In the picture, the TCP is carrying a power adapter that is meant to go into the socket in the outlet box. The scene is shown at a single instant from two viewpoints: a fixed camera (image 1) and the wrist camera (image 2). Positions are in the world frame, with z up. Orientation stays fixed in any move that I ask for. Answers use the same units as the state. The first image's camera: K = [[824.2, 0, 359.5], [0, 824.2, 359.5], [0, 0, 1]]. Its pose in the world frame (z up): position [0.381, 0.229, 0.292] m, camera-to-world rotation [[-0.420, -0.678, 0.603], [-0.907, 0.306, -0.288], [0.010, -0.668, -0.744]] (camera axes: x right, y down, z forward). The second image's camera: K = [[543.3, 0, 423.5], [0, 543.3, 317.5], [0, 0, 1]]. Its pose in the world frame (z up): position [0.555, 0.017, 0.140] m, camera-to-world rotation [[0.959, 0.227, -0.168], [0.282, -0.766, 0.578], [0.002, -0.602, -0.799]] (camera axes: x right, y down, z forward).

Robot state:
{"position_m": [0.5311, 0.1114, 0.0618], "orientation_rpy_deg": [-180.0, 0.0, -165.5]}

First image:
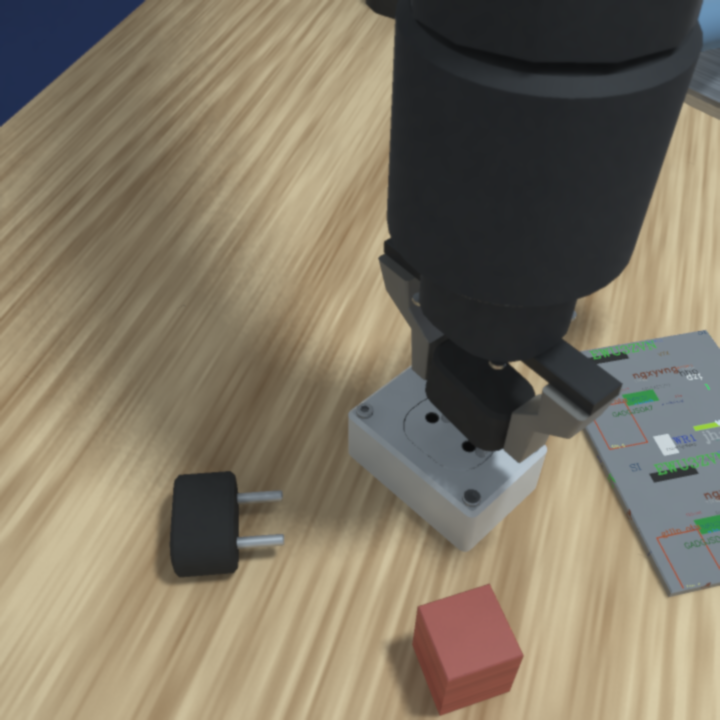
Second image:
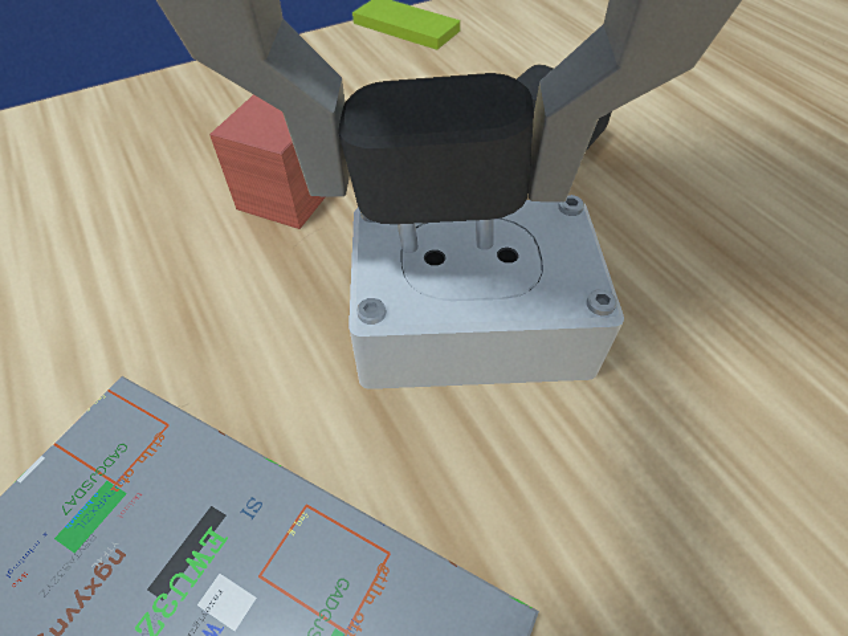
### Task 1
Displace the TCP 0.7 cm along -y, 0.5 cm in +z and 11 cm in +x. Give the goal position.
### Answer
[0.6411, 0.1044, 0.0668]
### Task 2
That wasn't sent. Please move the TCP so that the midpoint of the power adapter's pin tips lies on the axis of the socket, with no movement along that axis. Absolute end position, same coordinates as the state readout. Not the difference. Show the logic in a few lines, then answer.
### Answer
Now at [0.5311, 0.1114, 0.0618]
Move by [0.0061, 0.0019, 0.0000]
x: 0.5311 + 0.0061 = 0.5372
y: 0.1114 + 0.0019 = 0.1133
z: 0.0618 + 0.0000 = 0.0618
Final answer: [0.5372, 0.1133, 0.0618]
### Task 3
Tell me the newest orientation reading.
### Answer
[-180.0, 0.0, -165.5]
